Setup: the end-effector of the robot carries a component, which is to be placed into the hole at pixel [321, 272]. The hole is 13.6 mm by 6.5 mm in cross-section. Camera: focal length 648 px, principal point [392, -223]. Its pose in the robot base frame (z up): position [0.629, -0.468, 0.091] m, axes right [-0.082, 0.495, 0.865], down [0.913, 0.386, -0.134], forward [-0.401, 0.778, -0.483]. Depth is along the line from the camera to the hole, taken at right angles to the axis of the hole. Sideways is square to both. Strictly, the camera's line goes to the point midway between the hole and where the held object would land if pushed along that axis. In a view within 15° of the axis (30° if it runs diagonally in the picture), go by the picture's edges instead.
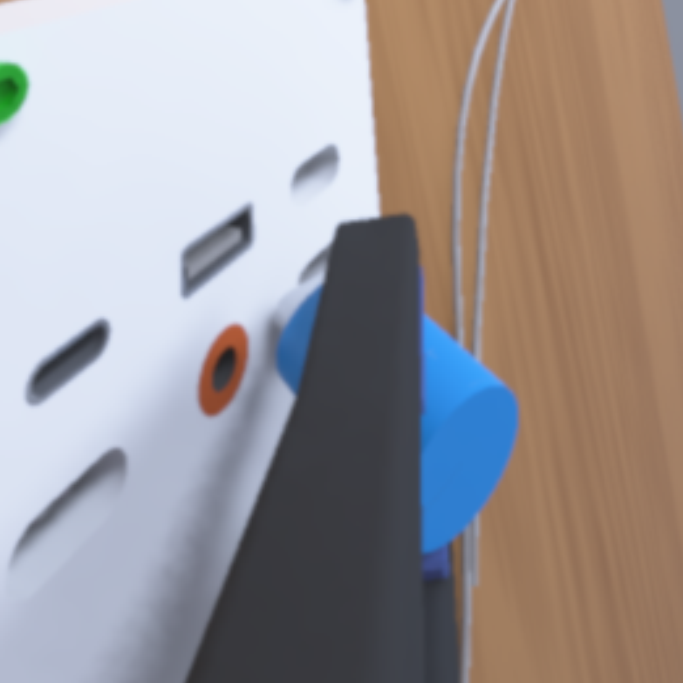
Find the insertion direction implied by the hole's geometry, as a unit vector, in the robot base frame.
[0.00, 0.00, -1.00]
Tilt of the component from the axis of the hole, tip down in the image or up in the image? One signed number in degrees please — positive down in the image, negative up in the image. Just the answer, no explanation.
-17.4
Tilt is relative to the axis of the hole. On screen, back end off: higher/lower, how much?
Lower, 17.4°
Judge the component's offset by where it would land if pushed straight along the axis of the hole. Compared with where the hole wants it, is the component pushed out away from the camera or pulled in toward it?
Pulled in
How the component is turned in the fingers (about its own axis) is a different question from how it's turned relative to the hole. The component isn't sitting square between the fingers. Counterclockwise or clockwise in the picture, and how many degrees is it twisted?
Clockwise, 6.7°
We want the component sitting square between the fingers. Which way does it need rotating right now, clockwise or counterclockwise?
It needs rotating counterclockwise, by 6.7°.
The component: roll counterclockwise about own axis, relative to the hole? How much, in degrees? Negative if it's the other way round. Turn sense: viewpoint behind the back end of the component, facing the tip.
0.2
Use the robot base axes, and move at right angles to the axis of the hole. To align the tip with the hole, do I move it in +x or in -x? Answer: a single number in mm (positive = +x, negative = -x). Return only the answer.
-1.0
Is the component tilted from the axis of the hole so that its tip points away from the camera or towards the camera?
away
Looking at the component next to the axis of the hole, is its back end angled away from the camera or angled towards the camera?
towards
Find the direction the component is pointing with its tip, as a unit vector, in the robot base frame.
[-0.22, 0.29, -0.93]
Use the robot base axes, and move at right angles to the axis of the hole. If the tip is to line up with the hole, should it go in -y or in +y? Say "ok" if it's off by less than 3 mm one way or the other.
+y
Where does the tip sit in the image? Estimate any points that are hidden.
[308, 296]
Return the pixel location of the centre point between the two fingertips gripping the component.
[390, 336]
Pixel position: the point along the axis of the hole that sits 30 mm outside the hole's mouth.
[496, 323]
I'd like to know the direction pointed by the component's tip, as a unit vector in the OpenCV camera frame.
[-0.64, 0.04, 0.77]
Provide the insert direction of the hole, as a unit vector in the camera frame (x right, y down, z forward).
[-0.87, 0.13, 0.48]
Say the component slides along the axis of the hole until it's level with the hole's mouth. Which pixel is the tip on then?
[290, 291]
